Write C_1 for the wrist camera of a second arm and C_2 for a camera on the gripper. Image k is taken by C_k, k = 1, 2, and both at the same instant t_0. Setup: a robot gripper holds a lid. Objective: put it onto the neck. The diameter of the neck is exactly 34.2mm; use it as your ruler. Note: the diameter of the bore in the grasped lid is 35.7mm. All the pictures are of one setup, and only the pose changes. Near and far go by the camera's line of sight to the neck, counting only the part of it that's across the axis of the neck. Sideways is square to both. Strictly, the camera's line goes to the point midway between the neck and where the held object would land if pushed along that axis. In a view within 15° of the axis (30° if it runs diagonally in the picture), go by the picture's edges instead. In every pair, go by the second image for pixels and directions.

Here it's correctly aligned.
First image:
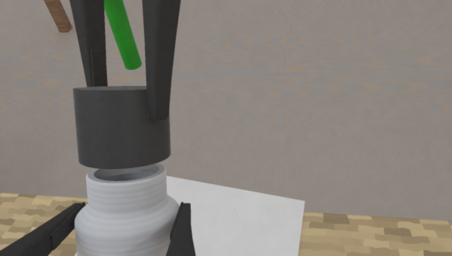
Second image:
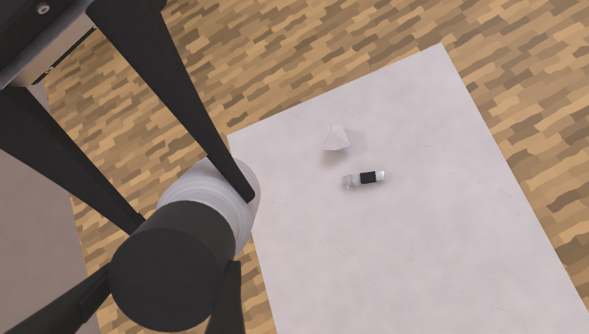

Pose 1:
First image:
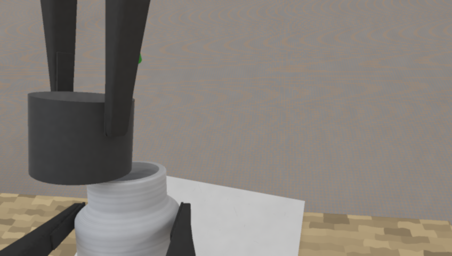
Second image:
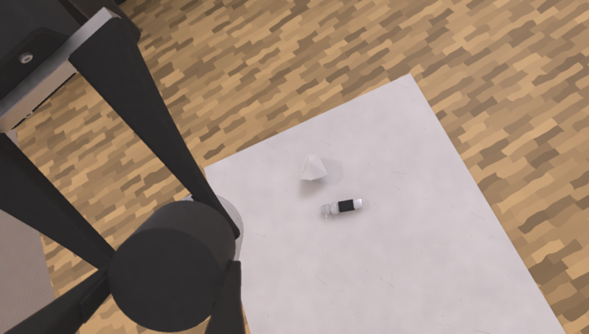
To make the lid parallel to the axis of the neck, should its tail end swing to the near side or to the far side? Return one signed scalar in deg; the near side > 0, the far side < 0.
+5

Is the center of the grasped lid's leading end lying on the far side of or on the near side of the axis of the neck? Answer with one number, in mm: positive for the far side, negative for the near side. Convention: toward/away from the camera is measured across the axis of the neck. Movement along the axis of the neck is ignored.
-18
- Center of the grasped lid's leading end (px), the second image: (188, 245)
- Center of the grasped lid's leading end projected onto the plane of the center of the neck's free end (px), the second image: (190, 242)
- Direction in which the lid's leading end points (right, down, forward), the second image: [0.00, -0.22, 0.98]

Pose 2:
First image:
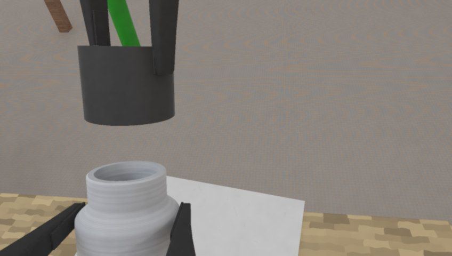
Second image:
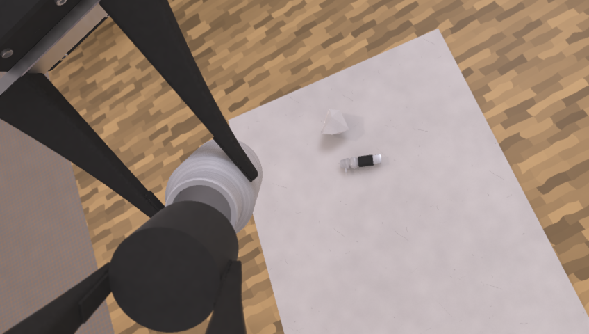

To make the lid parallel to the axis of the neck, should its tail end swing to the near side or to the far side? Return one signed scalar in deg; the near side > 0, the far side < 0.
-1

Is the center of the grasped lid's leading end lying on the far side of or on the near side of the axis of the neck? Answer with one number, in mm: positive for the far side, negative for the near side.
+3
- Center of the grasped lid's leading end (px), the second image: (192, 245)
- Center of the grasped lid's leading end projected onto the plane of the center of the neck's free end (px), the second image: (205, 222)
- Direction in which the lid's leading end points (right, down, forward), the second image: [0.06, -0.20, 0.98]

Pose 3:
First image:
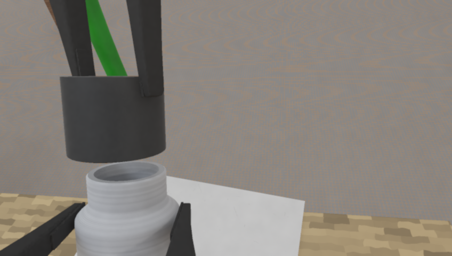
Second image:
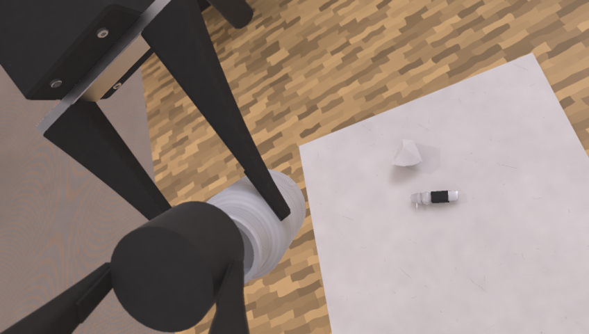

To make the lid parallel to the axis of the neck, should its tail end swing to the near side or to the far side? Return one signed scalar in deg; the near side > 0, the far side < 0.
0
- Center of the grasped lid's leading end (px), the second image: (199, 246)
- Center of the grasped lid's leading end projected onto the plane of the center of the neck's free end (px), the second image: (211, 236)
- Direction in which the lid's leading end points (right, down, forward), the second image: [0.21, -0.19, 0.96]

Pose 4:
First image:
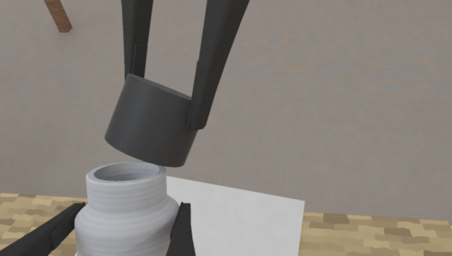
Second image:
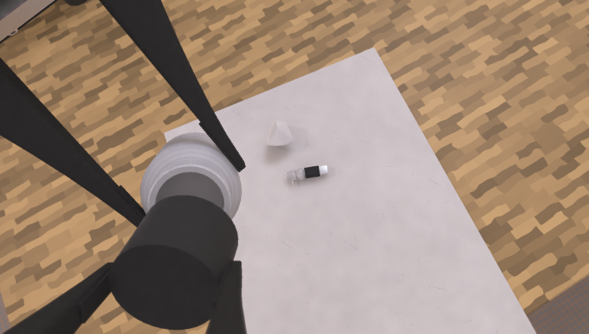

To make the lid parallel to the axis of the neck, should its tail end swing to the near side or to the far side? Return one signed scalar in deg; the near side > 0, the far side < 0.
+20

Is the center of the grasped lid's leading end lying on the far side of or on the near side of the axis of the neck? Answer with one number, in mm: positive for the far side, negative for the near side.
+11
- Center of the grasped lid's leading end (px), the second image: (191, 235)
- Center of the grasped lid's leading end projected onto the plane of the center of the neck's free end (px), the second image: (192, 229)
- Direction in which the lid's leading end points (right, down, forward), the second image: [0.06, -0.46, 0.89]
